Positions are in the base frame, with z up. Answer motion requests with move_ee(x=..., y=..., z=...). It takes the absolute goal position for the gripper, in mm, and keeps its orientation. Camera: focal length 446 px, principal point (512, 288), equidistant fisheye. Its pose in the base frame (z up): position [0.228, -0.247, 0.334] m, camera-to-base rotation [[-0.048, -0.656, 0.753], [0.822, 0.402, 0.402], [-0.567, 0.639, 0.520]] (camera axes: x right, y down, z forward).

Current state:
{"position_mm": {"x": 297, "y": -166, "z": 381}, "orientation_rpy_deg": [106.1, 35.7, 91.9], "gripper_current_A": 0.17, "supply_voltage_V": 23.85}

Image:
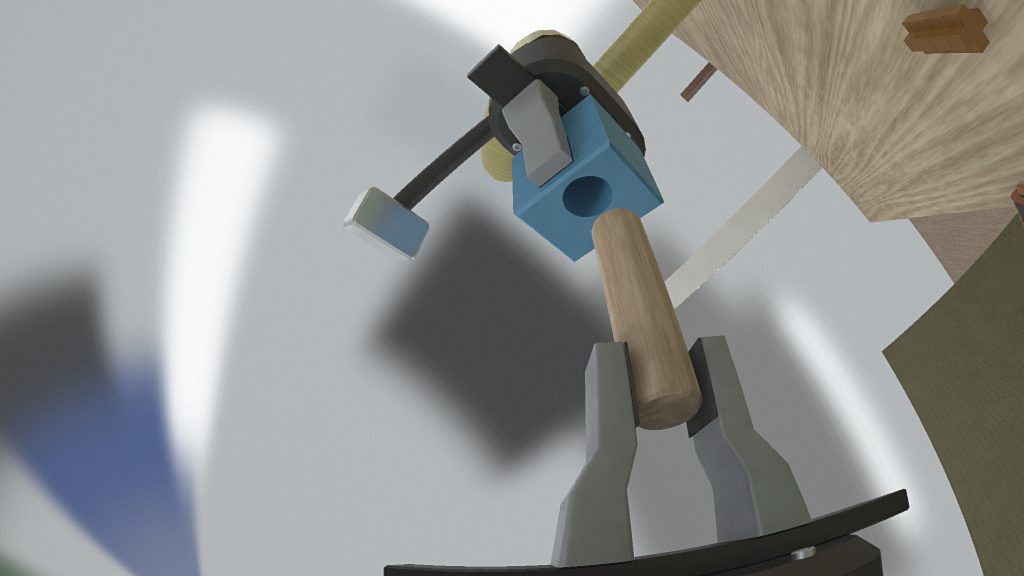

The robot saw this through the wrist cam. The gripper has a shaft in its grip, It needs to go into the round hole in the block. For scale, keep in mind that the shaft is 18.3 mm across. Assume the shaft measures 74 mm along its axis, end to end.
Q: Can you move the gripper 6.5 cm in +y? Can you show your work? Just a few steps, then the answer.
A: Now at {"x": 297, "y": -166, "z": 381}
Move by {"x": 0, "y": 65, "z": 0}
x: 297 + 0 = 297
y: -166 + 65 = -101
z: 381 + 0 = 381
Final answer: move_ee(x=297, y=-101, z=381)

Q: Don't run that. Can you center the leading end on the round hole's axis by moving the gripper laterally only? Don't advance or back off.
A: move_ee(x=298, y=-168, z=389)
